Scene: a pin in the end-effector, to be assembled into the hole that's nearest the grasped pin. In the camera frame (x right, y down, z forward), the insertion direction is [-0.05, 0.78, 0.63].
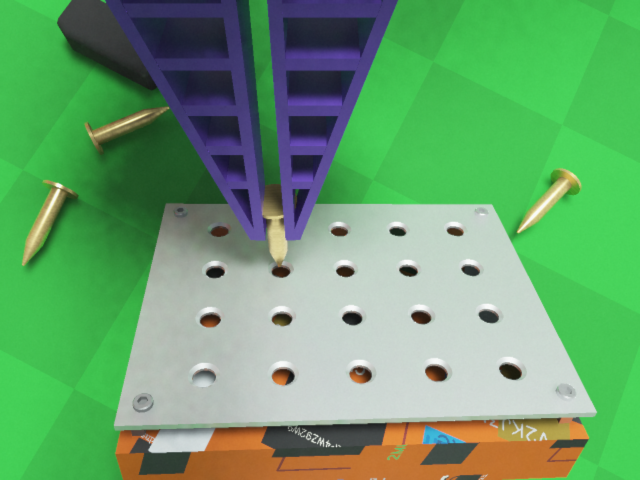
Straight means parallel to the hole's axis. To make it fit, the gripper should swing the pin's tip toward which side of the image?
Left
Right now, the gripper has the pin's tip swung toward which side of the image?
Right
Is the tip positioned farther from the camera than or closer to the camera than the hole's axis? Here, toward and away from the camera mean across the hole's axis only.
Farther
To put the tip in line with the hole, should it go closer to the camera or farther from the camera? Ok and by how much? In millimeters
Closer, 1 mm
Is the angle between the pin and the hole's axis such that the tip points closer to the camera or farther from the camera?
Farther
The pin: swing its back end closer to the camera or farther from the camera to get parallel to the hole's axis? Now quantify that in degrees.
Farther, 11 degrees
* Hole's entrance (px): [280, 269]
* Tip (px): [279, 266]
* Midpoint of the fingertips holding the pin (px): [276, 225]
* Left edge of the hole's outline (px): [271, 269]
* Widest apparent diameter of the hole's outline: 19 px
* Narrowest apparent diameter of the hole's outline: 13 px
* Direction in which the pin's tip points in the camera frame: [0.00, 0.65, 0.76]
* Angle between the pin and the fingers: 0 degrees
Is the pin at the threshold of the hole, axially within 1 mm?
Yes
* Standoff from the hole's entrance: 0 mm
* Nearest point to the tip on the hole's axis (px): [280, 268]
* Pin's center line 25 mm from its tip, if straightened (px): [280, 195]
